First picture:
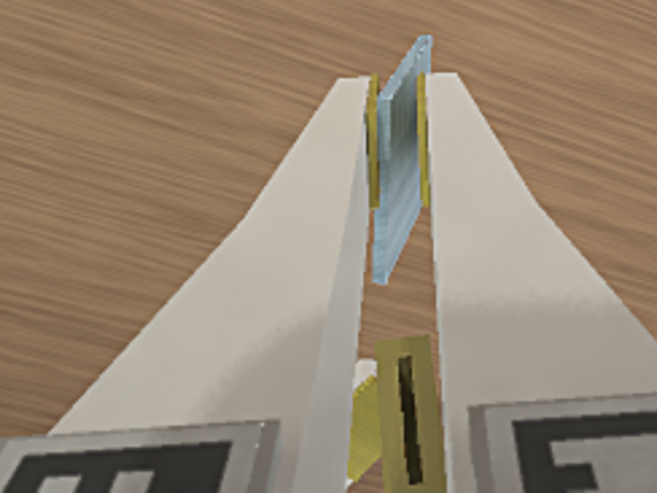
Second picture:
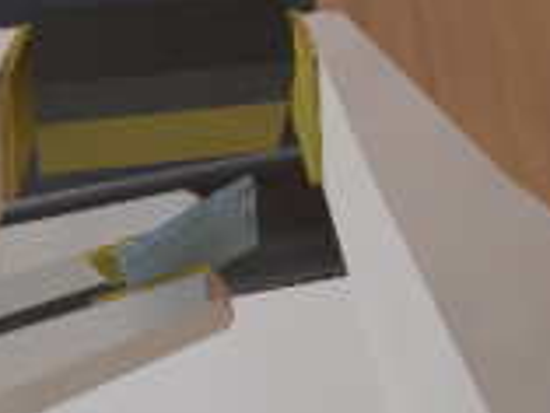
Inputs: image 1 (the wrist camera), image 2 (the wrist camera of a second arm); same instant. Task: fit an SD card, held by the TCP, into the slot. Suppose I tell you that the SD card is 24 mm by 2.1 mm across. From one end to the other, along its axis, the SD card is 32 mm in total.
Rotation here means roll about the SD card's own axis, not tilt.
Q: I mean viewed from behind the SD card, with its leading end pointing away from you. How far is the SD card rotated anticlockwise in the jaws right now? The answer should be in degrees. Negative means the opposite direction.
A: -17
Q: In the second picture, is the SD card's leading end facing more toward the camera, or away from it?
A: Toward
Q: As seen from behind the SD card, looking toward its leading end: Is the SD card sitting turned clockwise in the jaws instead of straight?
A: Yes
